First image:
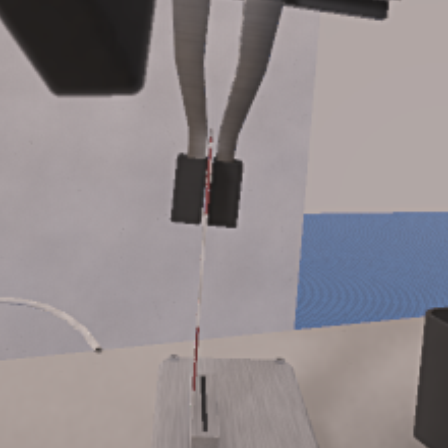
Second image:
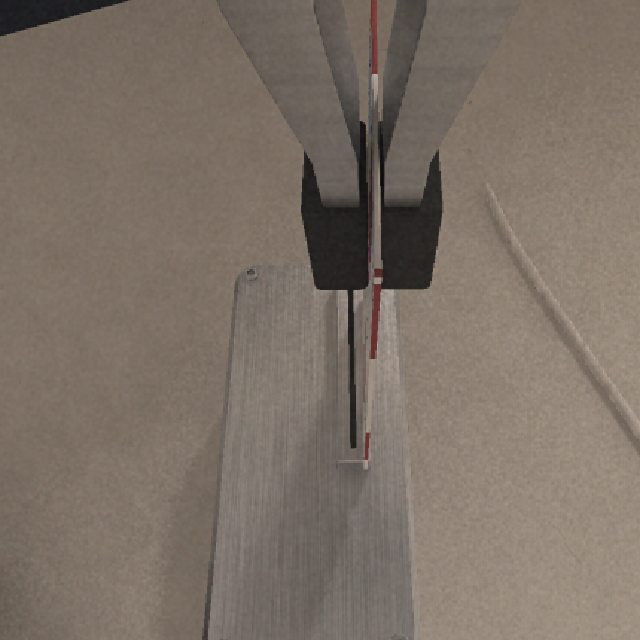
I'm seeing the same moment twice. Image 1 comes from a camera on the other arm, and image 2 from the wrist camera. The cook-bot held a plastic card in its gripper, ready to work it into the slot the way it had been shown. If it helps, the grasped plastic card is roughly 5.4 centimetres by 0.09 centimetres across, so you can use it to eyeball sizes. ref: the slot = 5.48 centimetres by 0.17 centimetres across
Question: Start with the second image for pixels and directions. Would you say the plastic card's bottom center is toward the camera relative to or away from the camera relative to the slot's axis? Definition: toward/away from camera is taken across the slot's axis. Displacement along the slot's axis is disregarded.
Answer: Toward

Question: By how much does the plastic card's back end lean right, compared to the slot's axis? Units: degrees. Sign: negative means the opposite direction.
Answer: 0

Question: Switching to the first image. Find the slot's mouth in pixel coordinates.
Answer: (203,401)

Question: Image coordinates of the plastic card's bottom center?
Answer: (193,390)

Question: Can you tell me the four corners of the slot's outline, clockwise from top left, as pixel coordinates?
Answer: (200,376), (205,376), (208,430), (202,430)

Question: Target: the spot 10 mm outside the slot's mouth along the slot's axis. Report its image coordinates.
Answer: (206,372)

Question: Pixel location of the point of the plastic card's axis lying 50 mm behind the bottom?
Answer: (203,243)

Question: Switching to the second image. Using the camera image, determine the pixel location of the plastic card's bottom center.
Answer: (364,373)

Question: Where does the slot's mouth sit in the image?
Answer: (351,355)

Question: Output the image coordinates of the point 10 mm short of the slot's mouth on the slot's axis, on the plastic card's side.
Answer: (351,338)

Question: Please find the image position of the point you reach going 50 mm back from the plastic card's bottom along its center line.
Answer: (369,267)

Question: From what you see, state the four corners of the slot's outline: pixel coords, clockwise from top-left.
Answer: (347,276), (353,276), (356,445), (350,446)

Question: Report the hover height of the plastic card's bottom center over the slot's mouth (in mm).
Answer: 1.6 mm

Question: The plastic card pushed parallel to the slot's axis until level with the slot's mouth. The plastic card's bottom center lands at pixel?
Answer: (364,375)

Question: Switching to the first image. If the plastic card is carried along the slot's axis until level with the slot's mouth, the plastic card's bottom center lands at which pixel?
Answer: (192,395)
